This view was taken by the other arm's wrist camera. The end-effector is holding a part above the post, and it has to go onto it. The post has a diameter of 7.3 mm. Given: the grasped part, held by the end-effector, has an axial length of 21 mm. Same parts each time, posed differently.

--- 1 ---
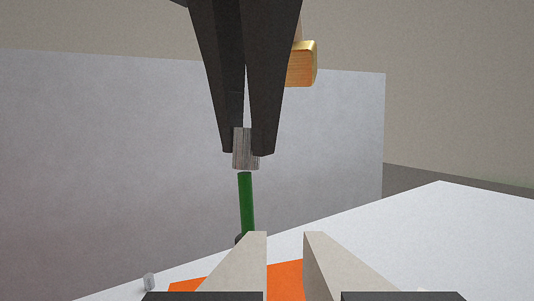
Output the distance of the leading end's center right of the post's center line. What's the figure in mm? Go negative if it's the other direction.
1
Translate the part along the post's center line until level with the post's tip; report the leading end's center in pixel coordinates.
[245, 172]
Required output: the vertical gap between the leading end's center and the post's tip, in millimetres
2 mm

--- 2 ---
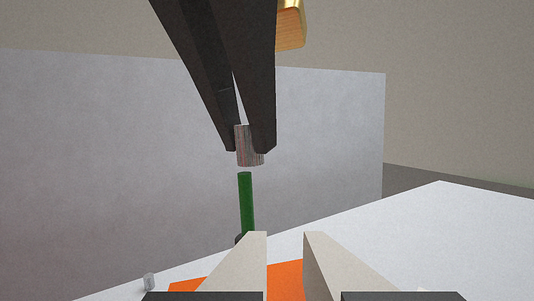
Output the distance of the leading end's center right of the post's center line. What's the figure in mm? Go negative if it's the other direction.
4
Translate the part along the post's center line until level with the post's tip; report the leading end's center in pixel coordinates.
[251, 171]
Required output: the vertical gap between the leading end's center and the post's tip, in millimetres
4 mm

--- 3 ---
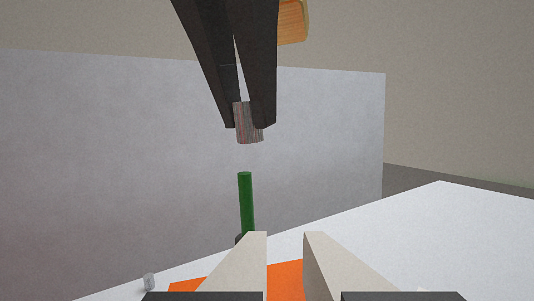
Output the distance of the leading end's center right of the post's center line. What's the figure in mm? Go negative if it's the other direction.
4
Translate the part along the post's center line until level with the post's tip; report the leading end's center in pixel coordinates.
[252, 169]
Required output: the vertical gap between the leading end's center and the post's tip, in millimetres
16 mm

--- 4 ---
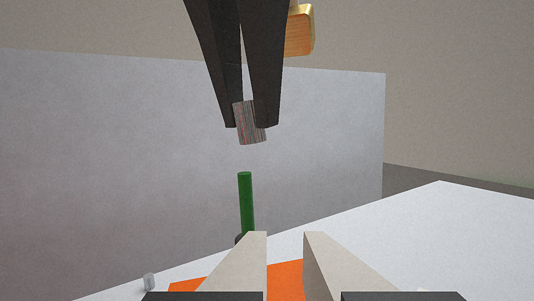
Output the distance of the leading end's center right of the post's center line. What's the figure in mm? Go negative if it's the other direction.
6
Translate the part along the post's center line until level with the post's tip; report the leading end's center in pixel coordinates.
[255, 171]
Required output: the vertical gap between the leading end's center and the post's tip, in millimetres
16 mm

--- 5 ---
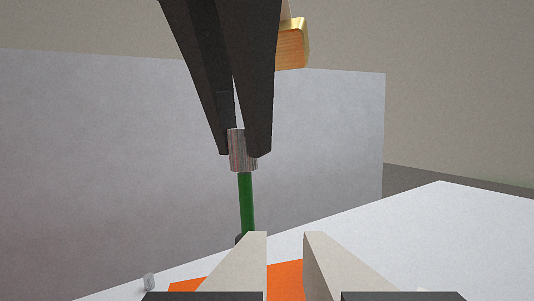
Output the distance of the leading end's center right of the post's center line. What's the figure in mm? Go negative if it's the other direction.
0
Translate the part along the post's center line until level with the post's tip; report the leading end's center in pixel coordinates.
[244, 173]
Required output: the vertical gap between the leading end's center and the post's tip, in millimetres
2 mm

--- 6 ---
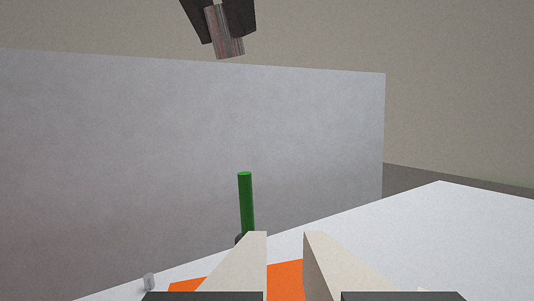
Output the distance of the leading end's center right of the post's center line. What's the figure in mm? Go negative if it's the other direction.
-3
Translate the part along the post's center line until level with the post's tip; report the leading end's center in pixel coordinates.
[239, 172]
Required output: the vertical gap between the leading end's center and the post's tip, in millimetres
58 mm

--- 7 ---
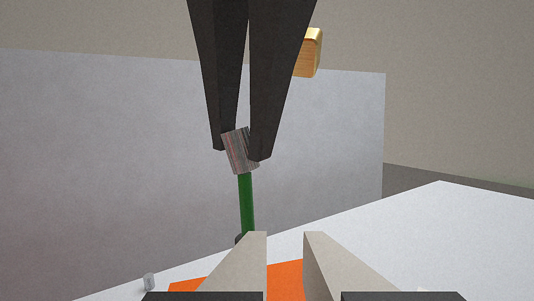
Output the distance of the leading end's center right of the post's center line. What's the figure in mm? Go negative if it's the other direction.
1
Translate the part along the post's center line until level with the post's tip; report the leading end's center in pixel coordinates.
[247, 173]
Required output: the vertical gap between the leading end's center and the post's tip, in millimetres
2 mm

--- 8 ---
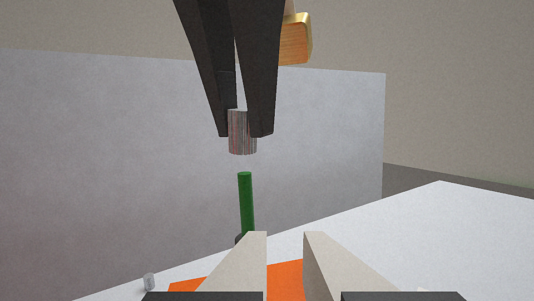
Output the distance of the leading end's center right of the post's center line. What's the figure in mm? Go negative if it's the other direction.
0
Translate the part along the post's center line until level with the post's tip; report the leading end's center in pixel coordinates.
[244, 173]
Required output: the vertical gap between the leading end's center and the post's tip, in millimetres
11 mm
